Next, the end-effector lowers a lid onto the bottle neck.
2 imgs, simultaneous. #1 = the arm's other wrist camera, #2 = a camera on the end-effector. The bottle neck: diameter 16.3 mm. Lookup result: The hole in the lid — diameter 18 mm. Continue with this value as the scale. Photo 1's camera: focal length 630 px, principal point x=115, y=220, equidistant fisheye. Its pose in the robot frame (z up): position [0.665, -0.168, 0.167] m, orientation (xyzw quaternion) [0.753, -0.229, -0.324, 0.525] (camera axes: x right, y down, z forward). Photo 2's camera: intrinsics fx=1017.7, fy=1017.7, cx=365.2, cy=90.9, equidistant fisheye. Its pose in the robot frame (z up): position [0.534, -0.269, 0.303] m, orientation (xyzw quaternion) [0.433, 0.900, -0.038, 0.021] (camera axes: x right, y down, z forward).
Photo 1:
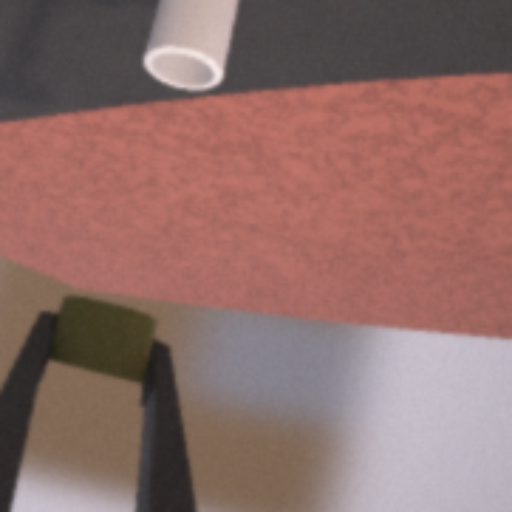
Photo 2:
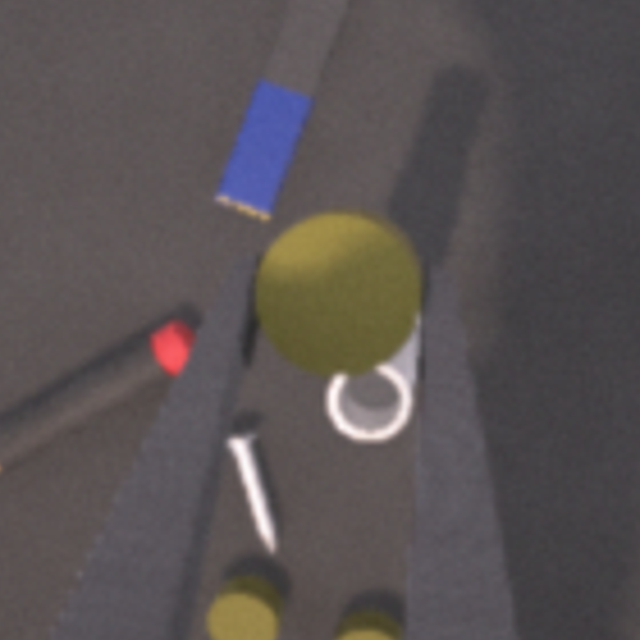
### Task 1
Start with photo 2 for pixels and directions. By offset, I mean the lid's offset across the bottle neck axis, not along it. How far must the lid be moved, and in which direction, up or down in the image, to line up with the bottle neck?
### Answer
31 mm down

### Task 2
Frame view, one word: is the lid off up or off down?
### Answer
up
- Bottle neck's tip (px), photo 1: x=182, y=70
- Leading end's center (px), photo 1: x=110, y=308
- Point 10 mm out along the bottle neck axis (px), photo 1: x=172, y=113
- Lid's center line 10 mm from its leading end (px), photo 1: x=99, y=350
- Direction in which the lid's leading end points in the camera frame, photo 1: [0.25, -0.94, 0.24]
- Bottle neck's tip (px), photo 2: x=369, y=401
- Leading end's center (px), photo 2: x=347, y=282
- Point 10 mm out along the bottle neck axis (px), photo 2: x=365, y=414
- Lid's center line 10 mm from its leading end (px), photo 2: x=341, y=291
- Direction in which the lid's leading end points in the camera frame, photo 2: [0.07, 0.05, 1.00]
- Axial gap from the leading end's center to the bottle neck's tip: 47 mm
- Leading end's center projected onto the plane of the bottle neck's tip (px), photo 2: x=368, y=249
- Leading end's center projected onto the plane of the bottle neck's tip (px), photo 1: x=157, y=124
